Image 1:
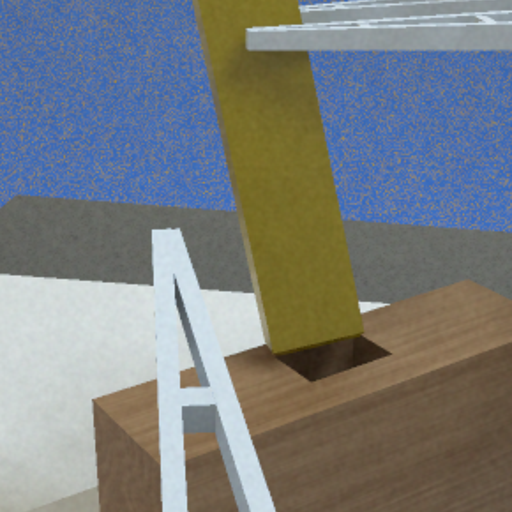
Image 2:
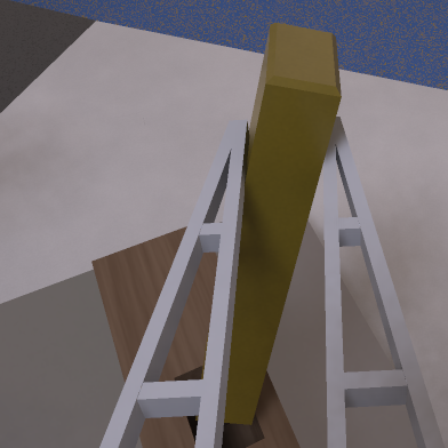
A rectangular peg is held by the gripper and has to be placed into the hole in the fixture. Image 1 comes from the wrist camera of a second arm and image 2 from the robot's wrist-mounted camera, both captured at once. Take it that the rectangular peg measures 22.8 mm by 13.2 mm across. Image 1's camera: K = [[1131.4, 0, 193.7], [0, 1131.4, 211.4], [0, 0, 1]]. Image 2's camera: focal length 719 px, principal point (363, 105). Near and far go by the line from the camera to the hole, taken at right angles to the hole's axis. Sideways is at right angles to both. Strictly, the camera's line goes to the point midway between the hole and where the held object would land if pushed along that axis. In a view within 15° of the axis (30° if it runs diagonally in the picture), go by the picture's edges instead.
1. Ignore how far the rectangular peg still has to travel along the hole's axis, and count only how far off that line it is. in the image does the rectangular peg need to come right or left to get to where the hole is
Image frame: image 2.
left
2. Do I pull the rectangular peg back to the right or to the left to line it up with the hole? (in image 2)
left
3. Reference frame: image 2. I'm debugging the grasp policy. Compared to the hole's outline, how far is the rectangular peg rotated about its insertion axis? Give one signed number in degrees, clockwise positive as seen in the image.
24°
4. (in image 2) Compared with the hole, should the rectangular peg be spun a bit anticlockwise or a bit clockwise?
anticlockwise
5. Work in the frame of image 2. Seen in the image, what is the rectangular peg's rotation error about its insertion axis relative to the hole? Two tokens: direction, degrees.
clockwise 24
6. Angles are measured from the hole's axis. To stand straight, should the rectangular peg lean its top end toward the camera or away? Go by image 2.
toward
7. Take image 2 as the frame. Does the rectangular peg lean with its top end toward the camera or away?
away
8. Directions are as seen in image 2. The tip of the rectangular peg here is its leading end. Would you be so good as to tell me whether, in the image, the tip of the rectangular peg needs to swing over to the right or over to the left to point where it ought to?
It needs to swing 17° over to the right.
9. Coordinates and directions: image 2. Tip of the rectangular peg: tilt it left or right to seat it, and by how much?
Right by 17°
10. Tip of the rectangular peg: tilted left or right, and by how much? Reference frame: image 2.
Left by 17°
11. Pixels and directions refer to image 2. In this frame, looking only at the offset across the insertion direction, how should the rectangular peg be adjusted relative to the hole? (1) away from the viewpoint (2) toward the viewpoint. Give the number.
2
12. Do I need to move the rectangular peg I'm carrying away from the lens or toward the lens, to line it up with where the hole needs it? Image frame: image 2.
I need to move it toward the lens.
